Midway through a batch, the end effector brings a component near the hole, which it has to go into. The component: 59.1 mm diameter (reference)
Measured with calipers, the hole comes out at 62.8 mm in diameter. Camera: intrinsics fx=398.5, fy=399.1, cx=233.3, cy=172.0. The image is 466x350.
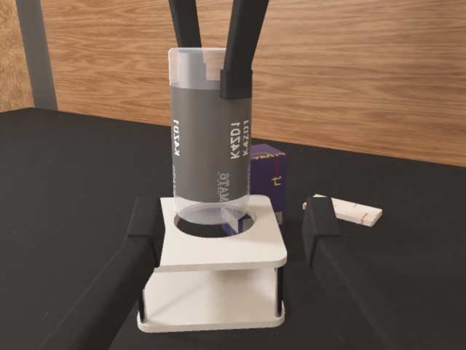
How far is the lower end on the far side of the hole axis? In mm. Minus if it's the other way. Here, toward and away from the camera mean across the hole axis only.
-0.9
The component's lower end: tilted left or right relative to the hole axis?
Left
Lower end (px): [211, 209]
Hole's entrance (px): [215, 217]
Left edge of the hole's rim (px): [176, 219]
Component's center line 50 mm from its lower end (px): [211, 148]
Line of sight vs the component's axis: 66 degrees
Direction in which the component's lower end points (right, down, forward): [-0.01, 0.95, 0.32]
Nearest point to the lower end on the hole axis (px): [215, 208]
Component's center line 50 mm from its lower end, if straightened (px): [209, 148]
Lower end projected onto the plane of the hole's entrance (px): [212, 218]
